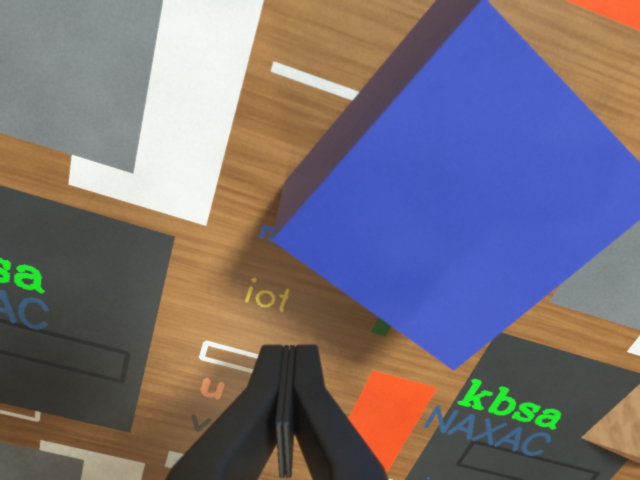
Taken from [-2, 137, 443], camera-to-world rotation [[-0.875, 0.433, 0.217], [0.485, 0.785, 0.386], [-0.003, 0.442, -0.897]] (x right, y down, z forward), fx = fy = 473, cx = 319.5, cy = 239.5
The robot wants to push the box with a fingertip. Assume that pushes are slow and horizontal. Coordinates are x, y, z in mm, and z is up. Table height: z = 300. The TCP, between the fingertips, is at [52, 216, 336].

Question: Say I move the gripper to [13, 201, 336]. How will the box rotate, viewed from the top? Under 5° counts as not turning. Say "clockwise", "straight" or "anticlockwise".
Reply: straight

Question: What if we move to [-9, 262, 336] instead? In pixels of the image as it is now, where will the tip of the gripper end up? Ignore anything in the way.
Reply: [541, 397]

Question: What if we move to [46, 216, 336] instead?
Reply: [310, 361]

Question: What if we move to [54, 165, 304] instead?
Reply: [208, 190]

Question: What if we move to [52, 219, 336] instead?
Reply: [295, 376]

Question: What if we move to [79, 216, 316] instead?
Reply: [226, 359]

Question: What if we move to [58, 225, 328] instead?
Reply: [290, 379]

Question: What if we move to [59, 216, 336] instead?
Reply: [271, 378]

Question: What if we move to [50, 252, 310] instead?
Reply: [348, 385]
